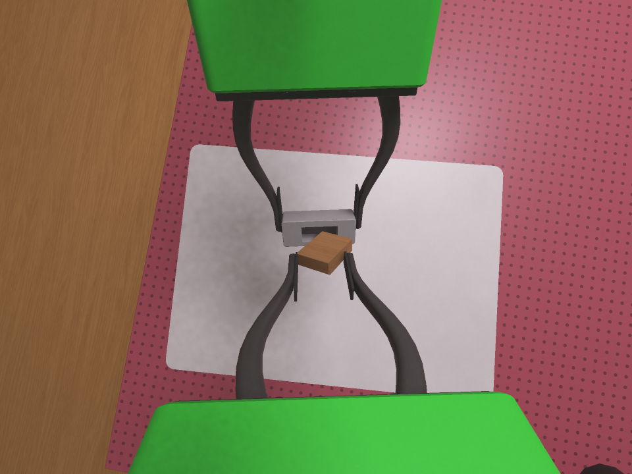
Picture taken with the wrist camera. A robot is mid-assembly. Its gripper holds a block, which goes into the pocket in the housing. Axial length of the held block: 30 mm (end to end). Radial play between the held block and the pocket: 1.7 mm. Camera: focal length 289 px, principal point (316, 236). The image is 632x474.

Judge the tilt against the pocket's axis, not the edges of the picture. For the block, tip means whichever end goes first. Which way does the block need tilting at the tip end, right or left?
Left

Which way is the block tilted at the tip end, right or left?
Right

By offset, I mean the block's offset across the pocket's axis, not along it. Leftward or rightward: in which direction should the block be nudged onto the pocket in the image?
Leftward

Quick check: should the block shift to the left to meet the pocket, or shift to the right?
It should shift to the left.

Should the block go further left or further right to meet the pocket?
left

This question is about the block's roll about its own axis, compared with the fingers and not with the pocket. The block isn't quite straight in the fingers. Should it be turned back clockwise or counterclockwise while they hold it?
It should be turned back clockwise, 4 degrees.

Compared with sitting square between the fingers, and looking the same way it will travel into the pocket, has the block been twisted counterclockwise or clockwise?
counterclockwise

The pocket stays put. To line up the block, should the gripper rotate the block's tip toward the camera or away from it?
Rotate the tip 5° toward the camera.

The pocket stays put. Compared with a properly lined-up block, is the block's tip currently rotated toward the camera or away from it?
The tip is rotated 5° away from the camera.

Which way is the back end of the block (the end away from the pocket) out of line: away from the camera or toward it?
Toward it

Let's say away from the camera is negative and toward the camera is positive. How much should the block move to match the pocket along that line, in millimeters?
-2 mm

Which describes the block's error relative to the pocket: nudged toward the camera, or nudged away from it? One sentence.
It's nudged toward the camera.

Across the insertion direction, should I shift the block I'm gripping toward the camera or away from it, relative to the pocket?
I should shift it away from the camera.
